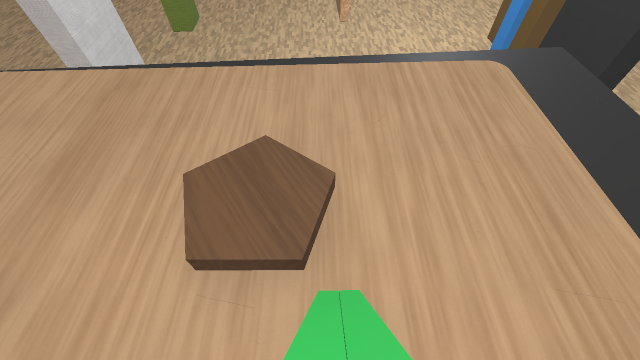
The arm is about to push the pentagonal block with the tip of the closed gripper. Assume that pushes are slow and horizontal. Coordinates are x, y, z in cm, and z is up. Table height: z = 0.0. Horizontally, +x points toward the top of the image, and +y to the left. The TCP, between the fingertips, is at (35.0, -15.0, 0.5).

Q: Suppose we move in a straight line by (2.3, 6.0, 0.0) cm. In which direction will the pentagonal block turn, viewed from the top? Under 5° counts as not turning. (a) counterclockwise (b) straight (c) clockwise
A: c

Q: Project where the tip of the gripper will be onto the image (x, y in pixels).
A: (209, 248)

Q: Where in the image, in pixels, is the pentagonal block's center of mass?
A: (257, 200)
